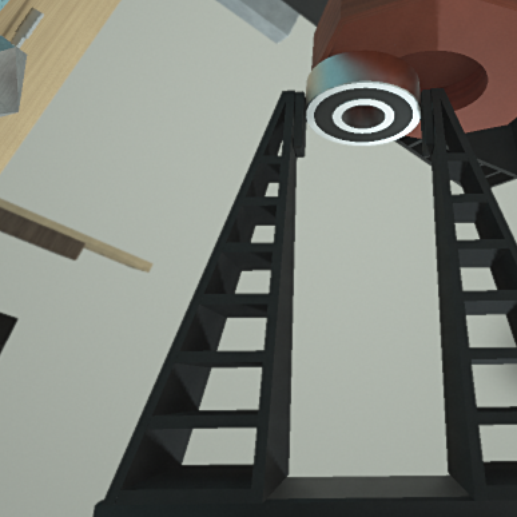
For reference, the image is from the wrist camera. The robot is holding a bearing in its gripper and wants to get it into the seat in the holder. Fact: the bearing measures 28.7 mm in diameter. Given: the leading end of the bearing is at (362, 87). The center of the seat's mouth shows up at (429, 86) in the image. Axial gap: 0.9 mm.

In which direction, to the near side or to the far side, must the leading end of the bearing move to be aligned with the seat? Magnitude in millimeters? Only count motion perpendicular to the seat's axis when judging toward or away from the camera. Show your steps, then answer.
Leading end at (362, 87), seat at (429, 86)
Gap along the axis ≈ 0.9 mm
Pushed straight in, it lands at (362, 84)
Its miss has a component of 3.7 px to the near side
Scale that way ≈ 2.22 px/mm
Offset = 3.7 / 2.22 = 1.7 mm
Final answer: far side, 1.7 mm
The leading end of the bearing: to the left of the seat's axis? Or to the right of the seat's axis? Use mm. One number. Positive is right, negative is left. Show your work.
Leading end at (362, 87), seat at (429, 86)
Gap along the axis ≈ 0.9 mm
Pushed straight in, it lands at (362, 84)
Its miss has a component of 66.8 px left
Scale that way ≈ 3.92 px/mm
Offset = 66.8 / 3.92 = 17.0 mm
Final answer: -17.0
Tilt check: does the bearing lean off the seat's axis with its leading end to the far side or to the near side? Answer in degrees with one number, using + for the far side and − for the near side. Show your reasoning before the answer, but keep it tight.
If it were straight, the bearing would be seen about 56° from end-on
It's seen about 54° from end-on
Its tail end leans 56 - 54 = 2° to the near side, so its leading end points to the far side
Final answer: 2
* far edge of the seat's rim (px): (427, 115)
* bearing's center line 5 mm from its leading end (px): (363, 103)
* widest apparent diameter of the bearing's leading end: 113 px
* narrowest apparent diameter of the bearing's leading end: 67 px
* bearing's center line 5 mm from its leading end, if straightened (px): (362, 104)
